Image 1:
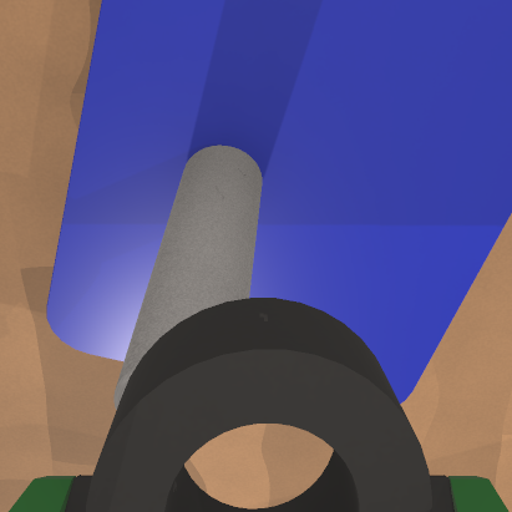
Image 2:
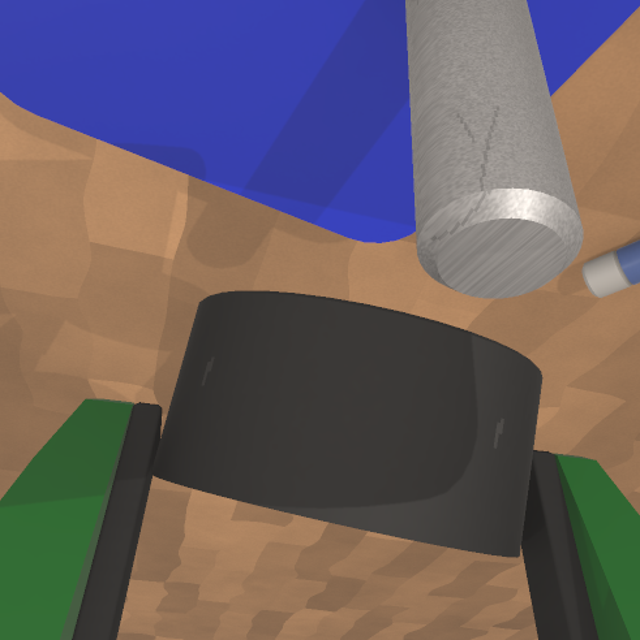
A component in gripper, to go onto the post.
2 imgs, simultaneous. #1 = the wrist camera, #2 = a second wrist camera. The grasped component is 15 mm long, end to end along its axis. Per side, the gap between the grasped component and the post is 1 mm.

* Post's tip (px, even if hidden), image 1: [172, 416]
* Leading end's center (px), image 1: [258, 433]
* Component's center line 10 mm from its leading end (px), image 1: [261, 485]
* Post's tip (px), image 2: [500, 261]
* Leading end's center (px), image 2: [367, 344]
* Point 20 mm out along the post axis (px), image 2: [529, 460]
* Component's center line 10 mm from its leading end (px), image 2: [344, 454]
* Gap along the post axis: 7 mm
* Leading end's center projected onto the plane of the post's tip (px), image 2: [368, 281]
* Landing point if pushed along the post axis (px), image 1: [262, 381]

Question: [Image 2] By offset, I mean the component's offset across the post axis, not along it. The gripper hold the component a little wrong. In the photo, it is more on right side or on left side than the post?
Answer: Left side

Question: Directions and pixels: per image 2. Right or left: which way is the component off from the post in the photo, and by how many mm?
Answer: Left, 13 mm

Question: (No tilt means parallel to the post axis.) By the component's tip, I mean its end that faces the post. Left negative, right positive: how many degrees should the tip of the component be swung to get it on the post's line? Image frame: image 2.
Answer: -13°

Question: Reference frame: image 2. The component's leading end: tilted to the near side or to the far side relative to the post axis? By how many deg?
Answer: Near side, 20°

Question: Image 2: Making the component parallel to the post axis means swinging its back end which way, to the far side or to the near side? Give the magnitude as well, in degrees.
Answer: Near side, 20°

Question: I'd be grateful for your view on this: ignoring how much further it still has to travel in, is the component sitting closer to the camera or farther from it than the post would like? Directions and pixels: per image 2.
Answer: farther

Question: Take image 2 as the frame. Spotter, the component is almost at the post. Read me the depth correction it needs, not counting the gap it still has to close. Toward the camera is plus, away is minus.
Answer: +2 mm

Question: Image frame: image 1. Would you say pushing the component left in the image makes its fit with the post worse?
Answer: No

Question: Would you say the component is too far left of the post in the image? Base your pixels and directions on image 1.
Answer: No
